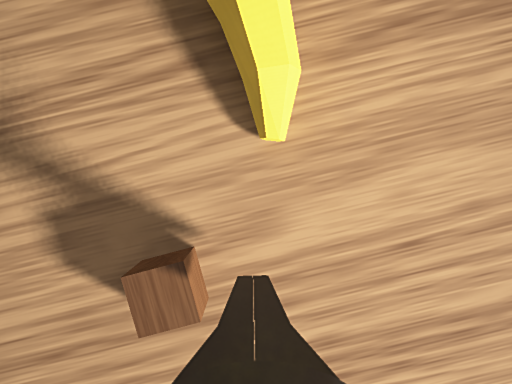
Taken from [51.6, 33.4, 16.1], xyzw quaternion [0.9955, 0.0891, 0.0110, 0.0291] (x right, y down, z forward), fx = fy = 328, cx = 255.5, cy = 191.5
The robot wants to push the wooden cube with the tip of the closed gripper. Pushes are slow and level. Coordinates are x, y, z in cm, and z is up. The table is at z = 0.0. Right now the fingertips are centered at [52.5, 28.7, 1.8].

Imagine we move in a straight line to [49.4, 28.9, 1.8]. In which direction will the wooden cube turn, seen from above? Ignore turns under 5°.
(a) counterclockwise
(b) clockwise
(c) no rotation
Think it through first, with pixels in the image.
The push goes from [253, 278] to [184, 264].
In the image, it goes mostly left.
The center of mass is at [168, 288]. Projected to the push's height, it's at [166, 292].
The push's line passes above the center of mass.
Pushing left, above the center of mass, turns it counterclockwise.
Answer: a
